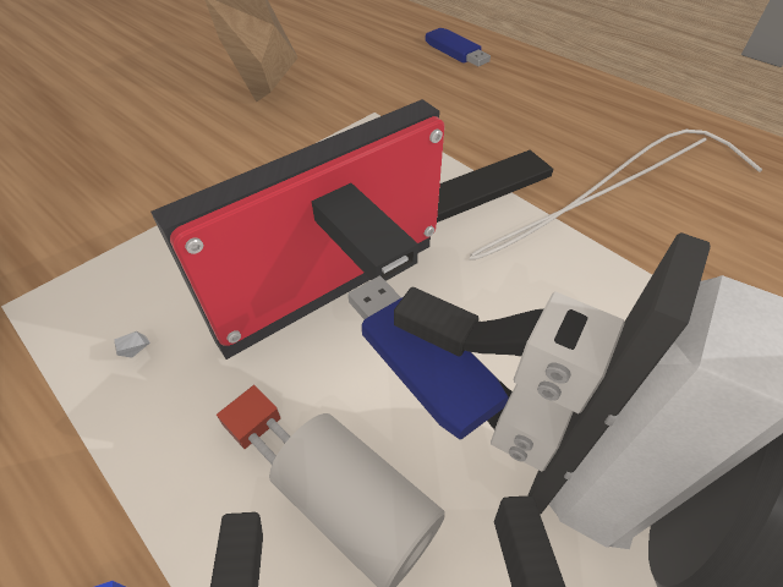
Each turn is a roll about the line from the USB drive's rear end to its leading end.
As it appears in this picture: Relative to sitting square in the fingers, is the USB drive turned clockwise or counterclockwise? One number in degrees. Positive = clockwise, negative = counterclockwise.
0
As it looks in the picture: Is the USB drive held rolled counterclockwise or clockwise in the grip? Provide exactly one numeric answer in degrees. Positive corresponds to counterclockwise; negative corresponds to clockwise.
0
